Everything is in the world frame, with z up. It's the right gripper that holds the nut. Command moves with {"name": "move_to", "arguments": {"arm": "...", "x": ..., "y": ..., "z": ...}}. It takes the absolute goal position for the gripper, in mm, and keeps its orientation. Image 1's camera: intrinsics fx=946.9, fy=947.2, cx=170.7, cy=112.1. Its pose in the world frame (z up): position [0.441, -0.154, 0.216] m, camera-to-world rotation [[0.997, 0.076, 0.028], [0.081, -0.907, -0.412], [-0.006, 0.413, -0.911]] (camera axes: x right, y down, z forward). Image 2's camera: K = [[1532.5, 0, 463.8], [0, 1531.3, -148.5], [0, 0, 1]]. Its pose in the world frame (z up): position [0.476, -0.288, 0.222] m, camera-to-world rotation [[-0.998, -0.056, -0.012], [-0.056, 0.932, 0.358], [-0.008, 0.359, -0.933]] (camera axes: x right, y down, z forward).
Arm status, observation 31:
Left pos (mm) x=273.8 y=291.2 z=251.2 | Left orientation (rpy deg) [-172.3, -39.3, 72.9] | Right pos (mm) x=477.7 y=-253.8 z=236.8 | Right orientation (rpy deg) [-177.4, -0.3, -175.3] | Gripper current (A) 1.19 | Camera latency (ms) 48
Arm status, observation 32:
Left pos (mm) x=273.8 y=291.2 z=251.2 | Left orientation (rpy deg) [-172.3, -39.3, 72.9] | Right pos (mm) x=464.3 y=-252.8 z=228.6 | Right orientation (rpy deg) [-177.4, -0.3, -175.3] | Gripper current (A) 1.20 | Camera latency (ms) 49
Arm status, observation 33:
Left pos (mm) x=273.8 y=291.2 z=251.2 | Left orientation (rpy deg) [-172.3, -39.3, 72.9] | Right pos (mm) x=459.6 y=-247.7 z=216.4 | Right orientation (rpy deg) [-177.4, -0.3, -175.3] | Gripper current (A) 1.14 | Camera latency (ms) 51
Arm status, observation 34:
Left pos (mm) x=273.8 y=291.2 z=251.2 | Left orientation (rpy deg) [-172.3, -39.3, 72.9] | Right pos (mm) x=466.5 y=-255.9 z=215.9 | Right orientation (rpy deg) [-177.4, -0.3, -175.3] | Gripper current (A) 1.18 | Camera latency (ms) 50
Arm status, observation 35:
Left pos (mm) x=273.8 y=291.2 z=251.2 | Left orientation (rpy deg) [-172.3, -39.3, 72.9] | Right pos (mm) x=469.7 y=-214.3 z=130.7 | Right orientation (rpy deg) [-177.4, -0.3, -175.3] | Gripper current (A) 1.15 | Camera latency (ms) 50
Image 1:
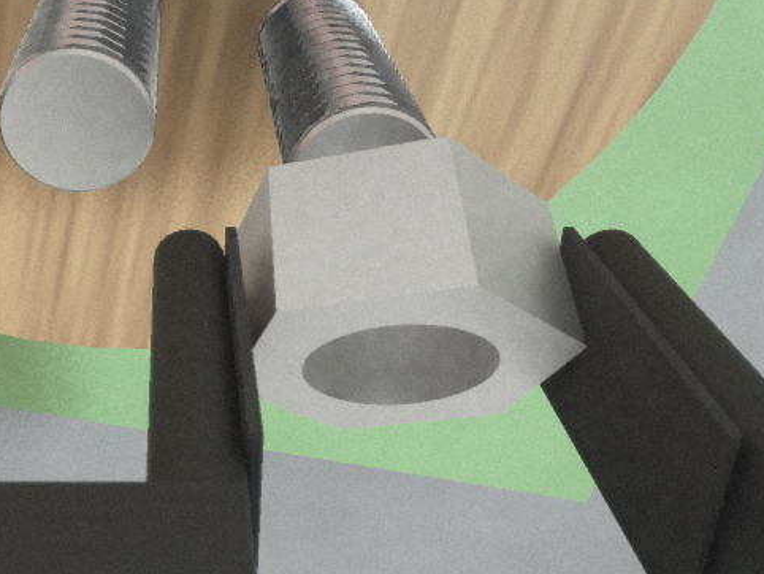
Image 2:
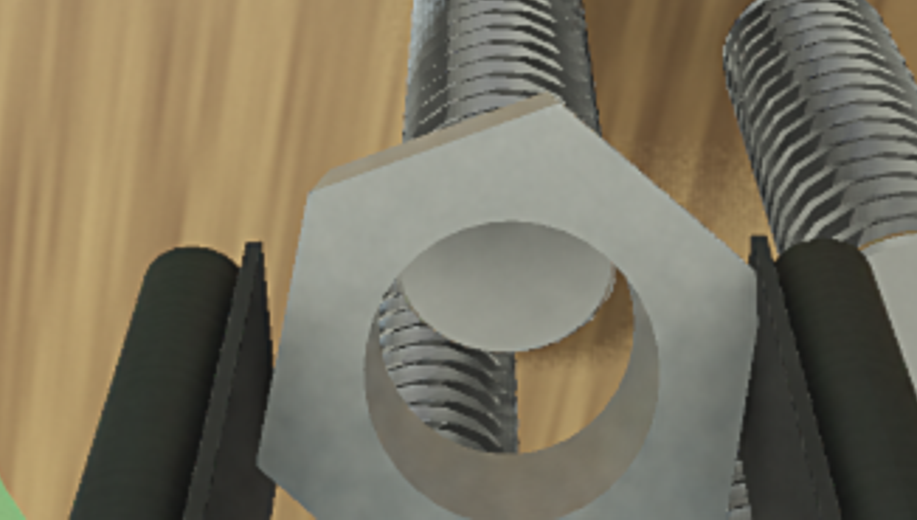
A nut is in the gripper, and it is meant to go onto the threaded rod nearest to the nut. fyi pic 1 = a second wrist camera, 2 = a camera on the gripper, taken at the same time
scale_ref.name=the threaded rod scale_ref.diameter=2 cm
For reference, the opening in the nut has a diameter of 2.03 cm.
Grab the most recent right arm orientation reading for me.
[-177.4, -0.3, -175.3]
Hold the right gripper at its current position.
{"name": "move_to", "arguments": {"arm": "right", "x": 469.7, "y": -214.3, "z": 130.7}}
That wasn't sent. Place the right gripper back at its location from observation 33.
{"name": "move_to", "arguments": {"arm": "right", "x": 459.6, "y": -247.7, "z": 216.4}}
